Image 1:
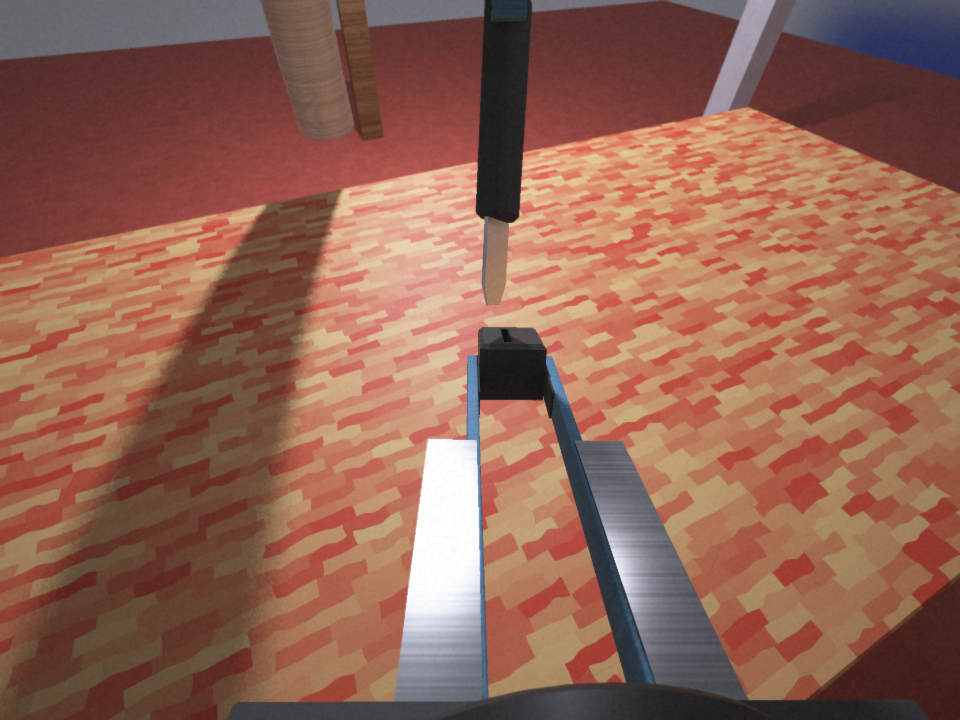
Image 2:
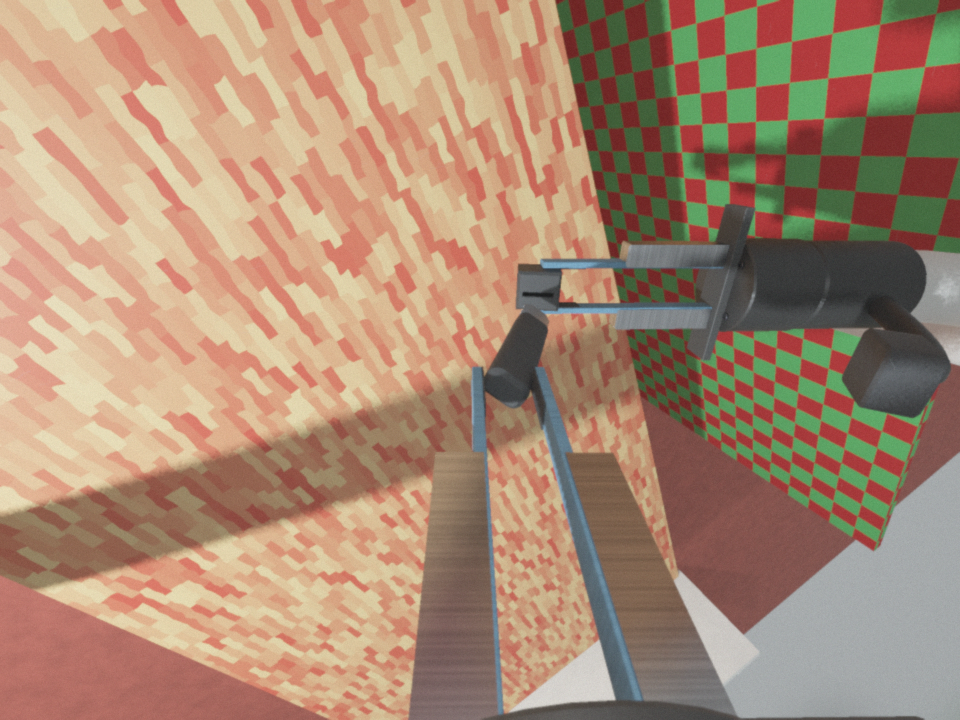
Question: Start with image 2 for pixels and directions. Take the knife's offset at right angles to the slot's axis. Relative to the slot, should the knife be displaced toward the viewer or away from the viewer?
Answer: Toward the viewer

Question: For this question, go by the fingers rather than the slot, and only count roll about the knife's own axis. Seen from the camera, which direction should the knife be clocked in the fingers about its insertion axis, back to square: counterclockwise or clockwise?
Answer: counterclockwise

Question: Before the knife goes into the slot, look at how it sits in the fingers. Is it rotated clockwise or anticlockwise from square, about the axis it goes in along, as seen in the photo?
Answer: It's rotated clockwise from square.

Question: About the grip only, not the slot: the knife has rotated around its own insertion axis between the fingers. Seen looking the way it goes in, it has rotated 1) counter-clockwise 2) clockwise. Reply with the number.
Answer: 2

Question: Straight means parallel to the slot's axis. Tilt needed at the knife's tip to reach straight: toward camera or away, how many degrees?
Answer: Toward, 4°

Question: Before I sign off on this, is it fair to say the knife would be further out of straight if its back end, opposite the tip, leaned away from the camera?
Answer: No

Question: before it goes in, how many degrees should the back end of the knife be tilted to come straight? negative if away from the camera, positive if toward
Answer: -4°

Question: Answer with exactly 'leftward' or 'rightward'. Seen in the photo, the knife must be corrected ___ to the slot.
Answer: rightward

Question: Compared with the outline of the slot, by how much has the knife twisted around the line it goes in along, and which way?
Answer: Clockwise, 31°.

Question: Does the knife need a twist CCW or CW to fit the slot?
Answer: It needs a 31° twist CCW.

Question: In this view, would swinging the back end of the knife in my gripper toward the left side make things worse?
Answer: Yes

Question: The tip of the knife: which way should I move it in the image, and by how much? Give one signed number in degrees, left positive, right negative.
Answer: 9°
